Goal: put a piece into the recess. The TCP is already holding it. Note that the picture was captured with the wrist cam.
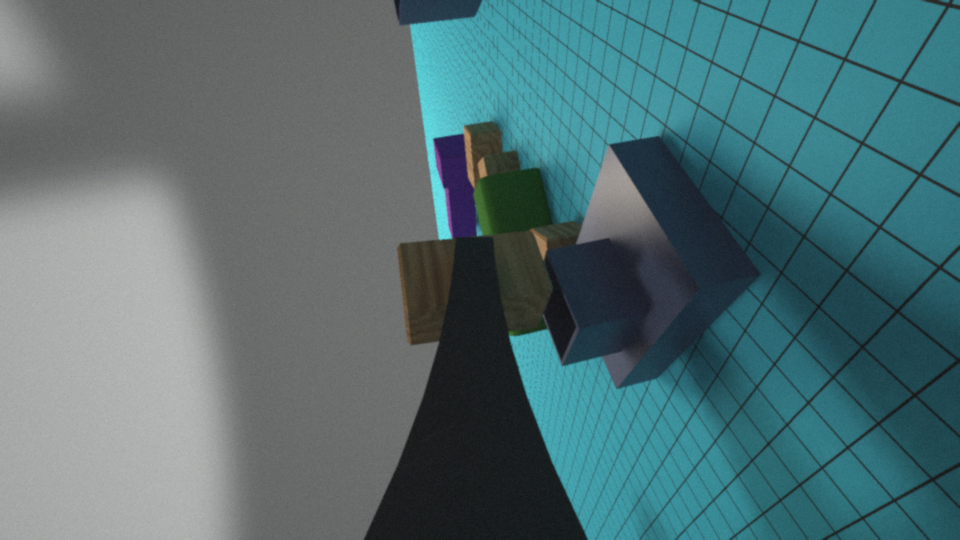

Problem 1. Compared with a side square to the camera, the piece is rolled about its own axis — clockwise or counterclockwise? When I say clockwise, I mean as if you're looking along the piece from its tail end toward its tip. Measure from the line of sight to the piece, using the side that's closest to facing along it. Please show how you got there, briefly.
Across its tip, its midline runs from x=528, y=255 to x=545, y=306
Square to the camera, that would run from x=533, y=248 to x=540, y=311
So it's rolled about 33° counterclockwise
Final answer: Counterclockwise

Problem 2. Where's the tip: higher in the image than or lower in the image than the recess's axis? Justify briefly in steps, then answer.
Tip at x=537, y=279, recess at x=554, y=310
Gap along the axis ≈ 3.5 mm
Pushed straight in, it lands at x=548, y=277
Its miss has a component of 33.2 px toward the top of the picture
Scale that way ≈ 3.39 px/mm
Offset = 33.2 / 3.39 = 9.8 mm
Final answer: Higher

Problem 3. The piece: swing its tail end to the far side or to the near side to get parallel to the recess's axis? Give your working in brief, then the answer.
If it were straight, the piece would be seen about 74° from end-on
It's seen about 72° from end-on
Its tail end leans 74 - 72 = 2° to the near side, so its tip points to the far side
Final answer: Far side

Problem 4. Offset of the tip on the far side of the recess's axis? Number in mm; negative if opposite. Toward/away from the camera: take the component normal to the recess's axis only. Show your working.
Tip at x=537, y=279, recess at x=554, y=310
Gap along the axis ≈ 3.5 mm
Pushed straight in, it lands at x=548, y=277
Its miss has a component of 1.6 px to the near side
Scale that way ≈ 1.0 px/mm
Offset = 1.6 / 1.0 = 1.6 mm
Final answer: -1.6

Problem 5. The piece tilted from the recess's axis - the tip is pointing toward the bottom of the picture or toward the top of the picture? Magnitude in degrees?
5 degrees down

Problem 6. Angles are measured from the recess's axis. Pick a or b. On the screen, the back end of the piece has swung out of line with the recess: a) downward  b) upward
b

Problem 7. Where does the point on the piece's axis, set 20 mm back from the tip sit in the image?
x=470, y=287

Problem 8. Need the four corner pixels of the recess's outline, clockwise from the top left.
x=546, y=256, x=576, y=326, x=561, y=361, x=536, y=297

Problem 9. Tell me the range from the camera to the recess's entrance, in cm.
13.2 cm

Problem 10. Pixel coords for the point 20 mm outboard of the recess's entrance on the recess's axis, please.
x=489, y=324

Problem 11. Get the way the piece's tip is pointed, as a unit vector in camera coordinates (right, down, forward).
[0.98, -0.11, 0.18]

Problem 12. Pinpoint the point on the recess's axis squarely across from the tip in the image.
x=543, y=312
